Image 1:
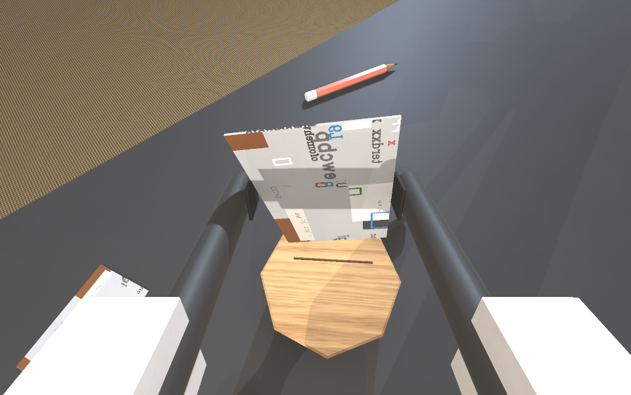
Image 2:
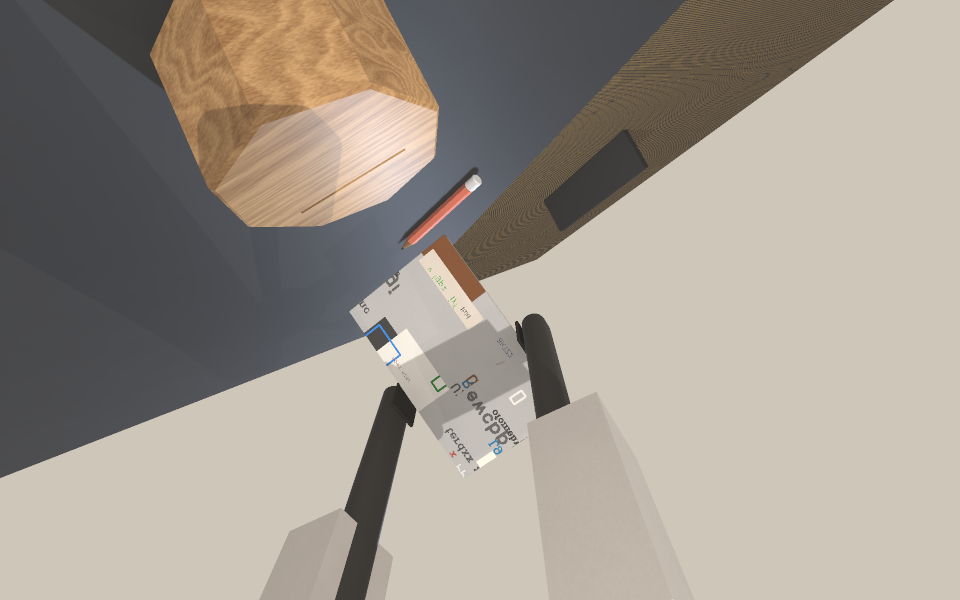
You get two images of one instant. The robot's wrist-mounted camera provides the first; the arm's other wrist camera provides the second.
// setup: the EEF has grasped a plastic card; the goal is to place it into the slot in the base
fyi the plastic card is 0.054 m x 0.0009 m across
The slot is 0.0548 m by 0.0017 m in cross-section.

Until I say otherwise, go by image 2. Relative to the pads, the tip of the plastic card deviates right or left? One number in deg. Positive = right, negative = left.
-8
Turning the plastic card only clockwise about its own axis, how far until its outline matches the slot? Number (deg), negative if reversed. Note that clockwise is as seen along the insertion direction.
3
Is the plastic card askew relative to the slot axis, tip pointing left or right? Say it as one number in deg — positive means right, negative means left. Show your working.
Tip at (395, 273)
50 mm back along its center line: (464, 371)
If it were straight, that would be at (447, 381)
The difference has a component of 19.7 px right
At about 2.47 px/mm, that's 19.7 / 2.47 = 8.0 mm
Its tail end leans asin(8.0 / 50) = 9° that way, so its tip points left
Answer: -9
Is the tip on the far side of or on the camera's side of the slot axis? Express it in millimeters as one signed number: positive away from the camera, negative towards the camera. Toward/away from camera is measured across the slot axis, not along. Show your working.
Image 2: tip at (395, 273), slot at (351, 181)
Image 1: tip at (336, 239), slot at (333, 260)
Let g be the gap along the axis, d the offset away from image 2's camera, and s the offset to the right in image 2
s ≈ -0.3 mm
In image 2 it looks 40.2 mm out along the axis: 0.89 g + 0.45 d = 40.2
In image 1 it looks 11.5 mm out along the axis: 0.28 g + 0.94 d + 0.2 s = 11.5
Solving: g = 45.9 mm, d = -1.4 mm
Answer: -1.4
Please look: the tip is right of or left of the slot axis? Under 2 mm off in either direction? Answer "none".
none
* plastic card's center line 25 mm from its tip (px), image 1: (331, 218)
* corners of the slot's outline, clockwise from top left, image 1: (294, 257), (371, 261), (371, 263), (294, 259)
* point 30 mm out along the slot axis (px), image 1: (335, 246)
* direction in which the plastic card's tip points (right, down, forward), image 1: [0.15, 0.52, 0.84]
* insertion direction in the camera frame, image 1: [0.00, 0.48, 0.88]
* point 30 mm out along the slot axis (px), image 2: (380, 241)
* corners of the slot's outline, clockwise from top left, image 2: (301, 211), (402, 149), (404, 150), (303, 212)
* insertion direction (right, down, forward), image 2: [-0.45, -0.89, 0.12]
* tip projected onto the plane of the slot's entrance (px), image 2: (350, 180)
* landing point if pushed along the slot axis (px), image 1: (332, 262)
